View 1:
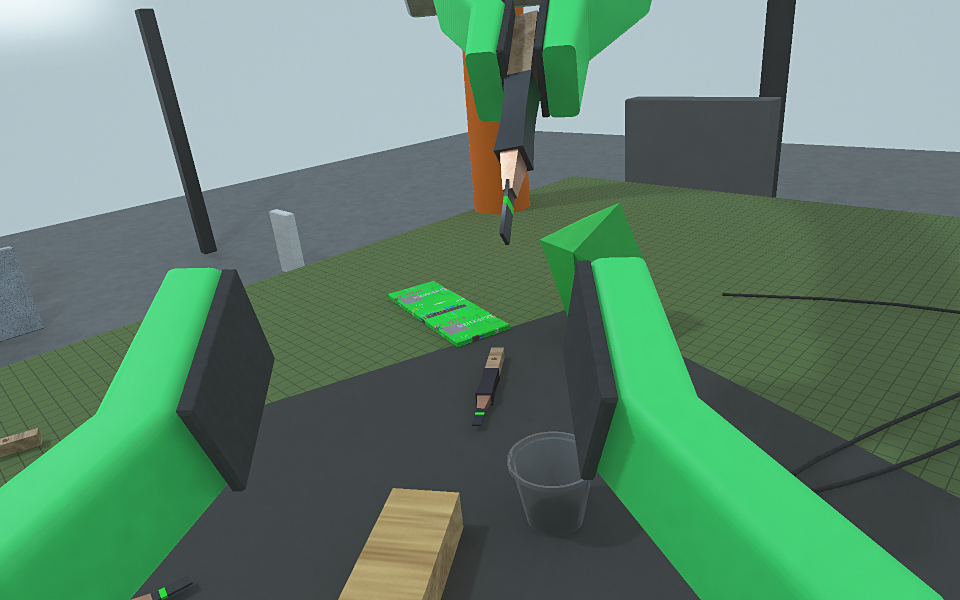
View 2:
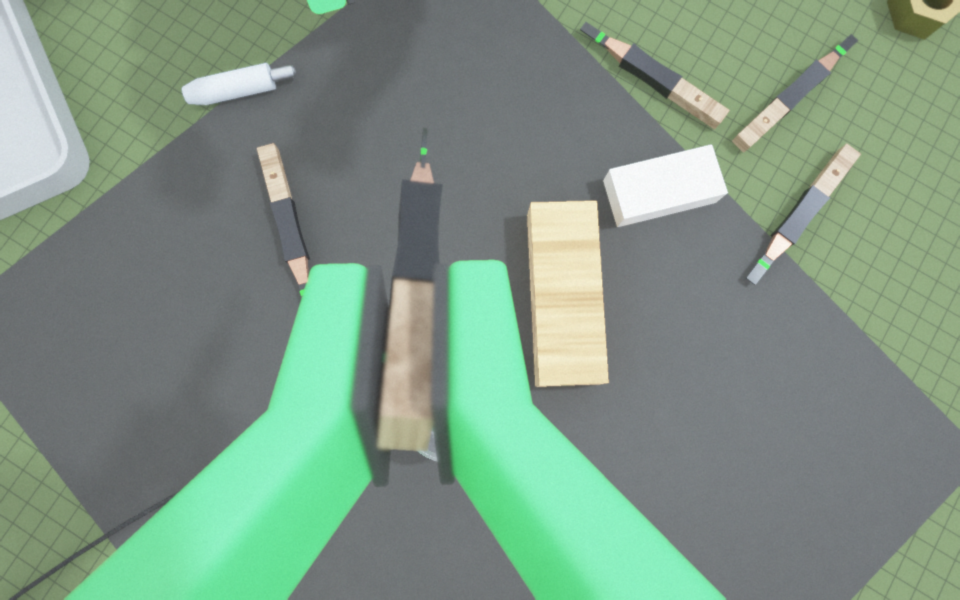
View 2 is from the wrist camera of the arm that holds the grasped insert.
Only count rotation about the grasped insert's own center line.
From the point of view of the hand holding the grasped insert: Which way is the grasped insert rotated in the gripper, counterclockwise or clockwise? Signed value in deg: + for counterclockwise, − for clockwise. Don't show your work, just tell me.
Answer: -10
